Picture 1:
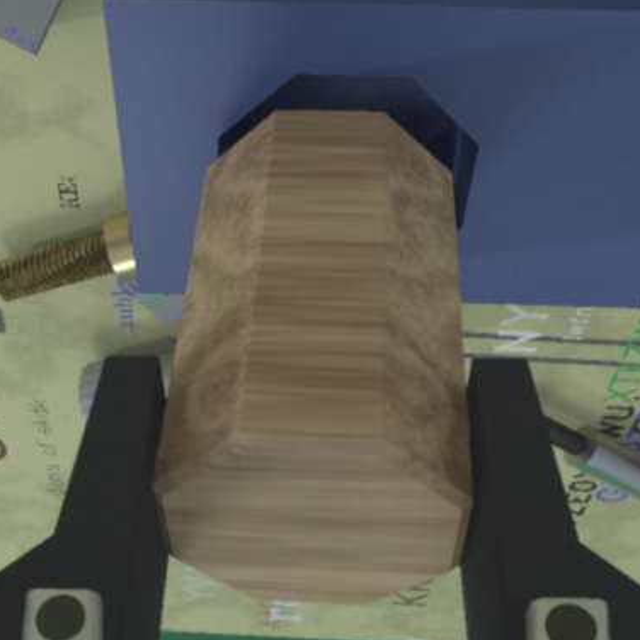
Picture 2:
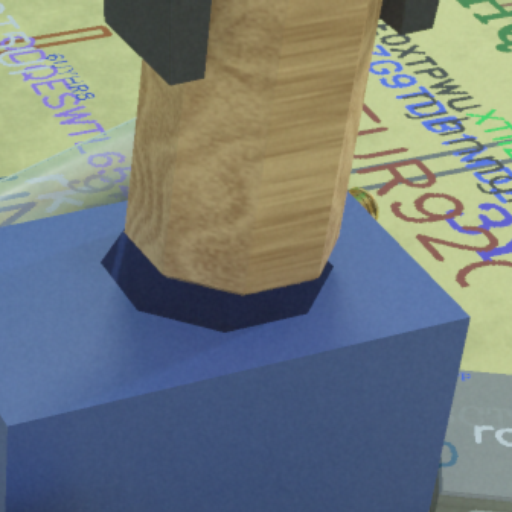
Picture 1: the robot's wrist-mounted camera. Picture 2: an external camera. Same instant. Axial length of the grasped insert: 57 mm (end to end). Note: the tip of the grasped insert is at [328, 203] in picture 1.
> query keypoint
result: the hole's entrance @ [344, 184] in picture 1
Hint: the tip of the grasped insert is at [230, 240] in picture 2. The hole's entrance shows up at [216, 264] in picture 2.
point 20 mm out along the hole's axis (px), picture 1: [346, 275]
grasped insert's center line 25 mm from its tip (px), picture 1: [321, 326]
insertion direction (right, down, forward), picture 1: [0.04, -0.76, 0.65]
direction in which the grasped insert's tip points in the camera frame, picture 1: [0.08, -0.76, 0.64]
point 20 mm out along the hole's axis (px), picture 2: [227, 167]
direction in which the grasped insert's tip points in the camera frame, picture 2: [-0.02, 0.76, 0.65]
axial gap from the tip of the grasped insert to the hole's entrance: 4 mm
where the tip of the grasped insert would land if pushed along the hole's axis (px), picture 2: [228, 261]
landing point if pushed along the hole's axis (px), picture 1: [328, 185]
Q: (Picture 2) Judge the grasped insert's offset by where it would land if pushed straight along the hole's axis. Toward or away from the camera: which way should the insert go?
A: Toward the camera
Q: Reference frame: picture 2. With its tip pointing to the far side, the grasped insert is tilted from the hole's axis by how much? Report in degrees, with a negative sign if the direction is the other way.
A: -2
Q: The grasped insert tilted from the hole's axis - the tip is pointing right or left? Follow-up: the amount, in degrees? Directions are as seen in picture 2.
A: 2° left
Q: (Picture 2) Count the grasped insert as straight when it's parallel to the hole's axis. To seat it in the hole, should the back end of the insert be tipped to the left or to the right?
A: left
